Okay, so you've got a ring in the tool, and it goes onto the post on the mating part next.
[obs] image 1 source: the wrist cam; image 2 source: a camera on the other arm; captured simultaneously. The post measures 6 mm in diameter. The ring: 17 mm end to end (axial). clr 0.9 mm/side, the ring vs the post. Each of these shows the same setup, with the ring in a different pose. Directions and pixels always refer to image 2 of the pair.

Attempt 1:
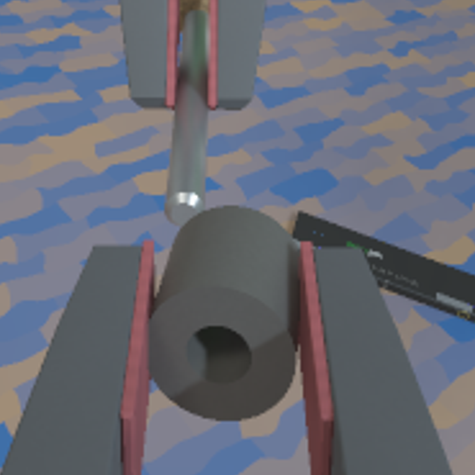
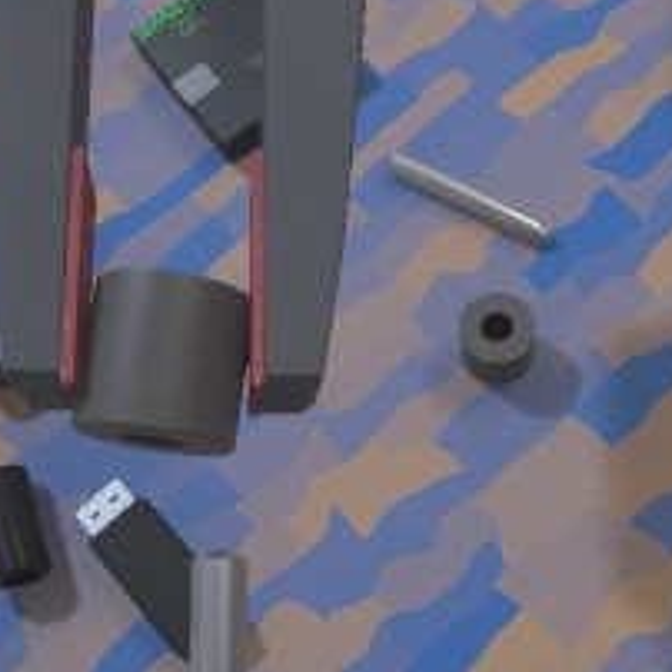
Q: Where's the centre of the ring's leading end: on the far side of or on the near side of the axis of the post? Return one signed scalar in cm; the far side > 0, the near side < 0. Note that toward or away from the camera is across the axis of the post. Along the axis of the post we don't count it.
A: -0.08
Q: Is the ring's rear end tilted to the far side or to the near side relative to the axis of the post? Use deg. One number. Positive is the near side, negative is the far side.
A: 4.6
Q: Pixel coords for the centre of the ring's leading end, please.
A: (152, 441)
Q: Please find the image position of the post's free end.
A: (220, 552)

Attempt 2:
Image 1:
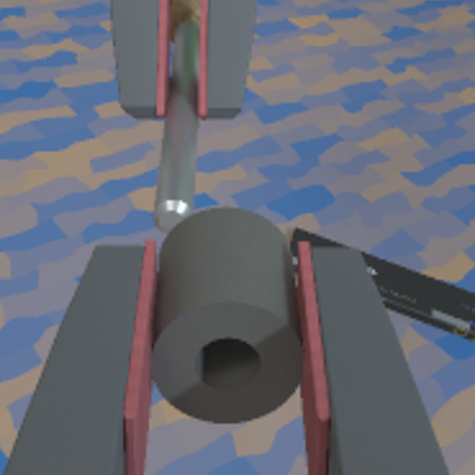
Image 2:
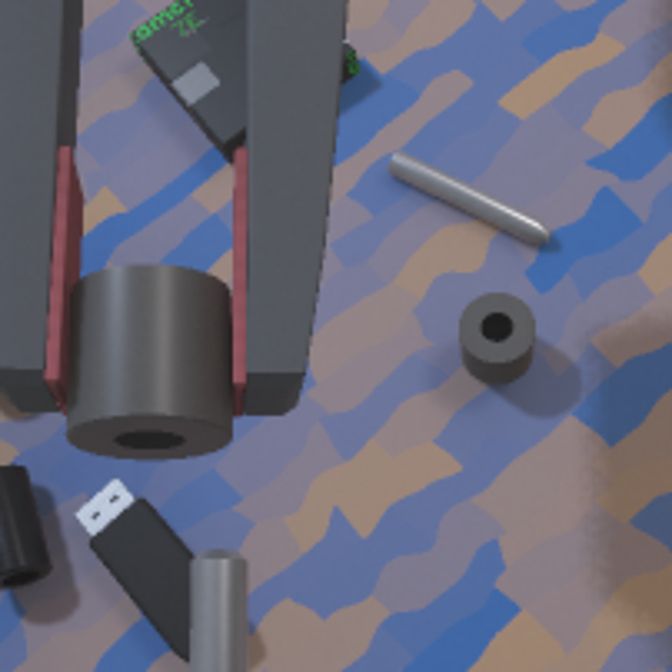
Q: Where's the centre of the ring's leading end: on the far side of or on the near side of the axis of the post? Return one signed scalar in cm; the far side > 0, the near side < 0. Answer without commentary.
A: -0.22
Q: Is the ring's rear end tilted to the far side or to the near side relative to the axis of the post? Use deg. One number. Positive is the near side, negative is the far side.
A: -2.5
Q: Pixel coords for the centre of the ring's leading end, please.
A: (149, 440)
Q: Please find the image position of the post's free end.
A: (220, 552)

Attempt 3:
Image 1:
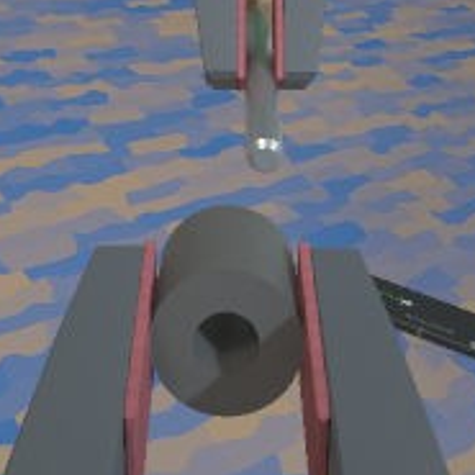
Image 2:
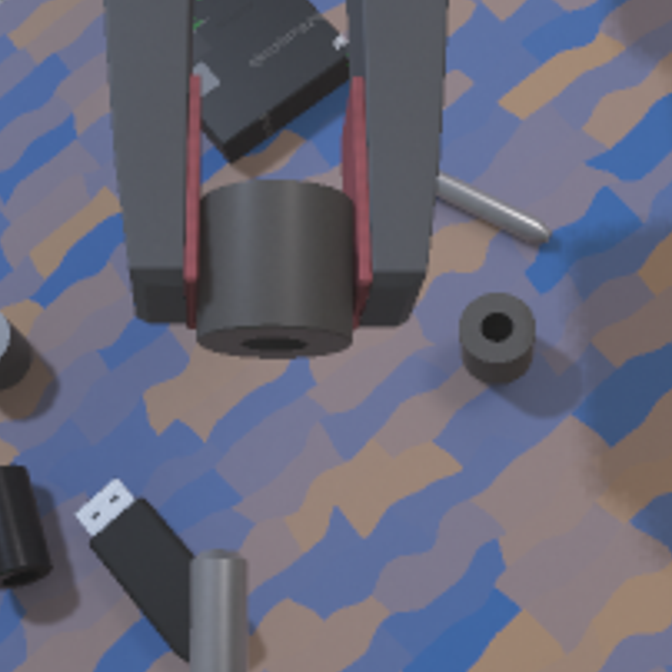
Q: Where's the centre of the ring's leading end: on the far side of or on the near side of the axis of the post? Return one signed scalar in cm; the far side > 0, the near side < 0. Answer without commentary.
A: 0.32
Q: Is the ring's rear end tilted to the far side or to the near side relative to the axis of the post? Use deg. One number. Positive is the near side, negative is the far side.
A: 5.6
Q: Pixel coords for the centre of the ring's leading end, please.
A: (274, 344)
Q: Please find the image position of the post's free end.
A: (220, 552)
